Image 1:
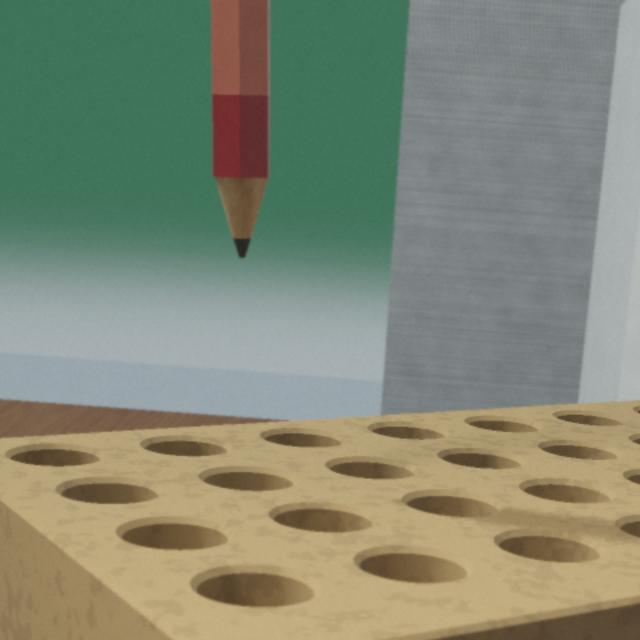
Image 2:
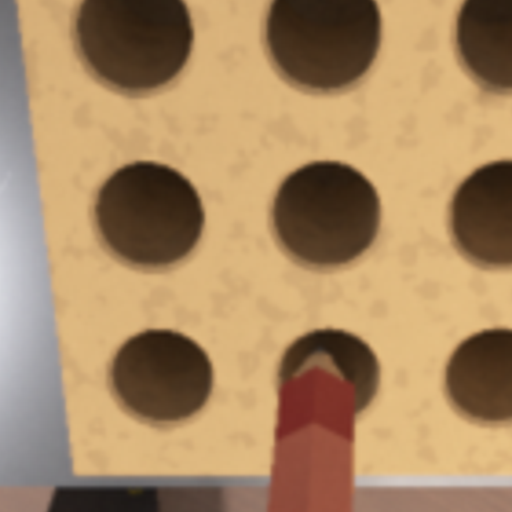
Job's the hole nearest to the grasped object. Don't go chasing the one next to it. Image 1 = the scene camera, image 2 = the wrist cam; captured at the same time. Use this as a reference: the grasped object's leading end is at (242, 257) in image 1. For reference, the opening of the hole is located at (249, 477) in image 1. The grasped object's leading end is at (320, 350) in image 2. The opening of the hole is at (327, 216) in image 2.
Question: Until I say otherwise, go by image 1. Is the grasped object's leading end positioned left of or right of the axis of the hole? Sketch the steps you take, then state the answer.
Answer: Leading end at (242, 257), hole at (249, 477)
Gap along the axis ≈ 35.1 mm
Pushed straight in, it lands at (232, 479)
Its miss has a component of 16.5 px left
Scale that way ≈ 6.28 px/mm
Offset = 16.5 / 6.28 = 2.6 mm
Answer: left
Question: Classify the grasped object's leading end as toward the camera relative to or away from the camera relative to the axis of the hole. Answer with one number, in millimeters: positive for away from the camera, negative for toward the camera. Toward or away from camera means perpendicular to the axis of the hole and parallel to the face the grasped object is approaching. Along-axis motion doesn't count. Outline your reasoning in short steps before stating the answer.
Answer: Image 1: leading end at (242, 257), hole at (249, 477)
Image 2: leading end at (320, 350), hole at (327, 216)
Let g be the gap along the axis, d the offset away from image 1's camera, and s the offset to the right in image 1
s ≈ -2.6 mm
In image 1 it looks 33.6 mm out along the axis: 0.97 g + 0.25 d = 33.6
In image 2 it looks 0.2 mm across the axis (right is positive): -0.92 d + 0.4 s = 0.2
Solving: g = 35.0 mm, d = -1.3 mm
Answer: -1.3
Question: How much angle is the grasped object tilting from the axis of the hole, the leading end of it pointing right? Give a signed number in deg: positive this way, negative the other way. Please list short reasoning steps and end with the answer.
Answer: Leading end at (242, 257)
30 mm back along its center line: (240, 51)
If it were straight, that would be at (251, 52)
The difference has a component of 10.2 px left
At about 6.84 px/mm, that's 10.2 / 6.84 = 1.5 mm
Its rear end leans asin(1.5 / 30) = 3° that way, so its leading end points right
Answer: 3
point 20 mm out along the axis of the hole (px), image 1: (254, 354)
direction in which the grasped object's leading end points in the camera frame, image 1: [-0.03, 0.96, 0.27]
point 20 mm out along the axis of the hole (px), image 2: (323, 275)
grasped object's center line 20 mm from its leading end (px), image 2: (315, 442)
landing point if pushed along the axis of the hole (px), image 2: (327, 237)
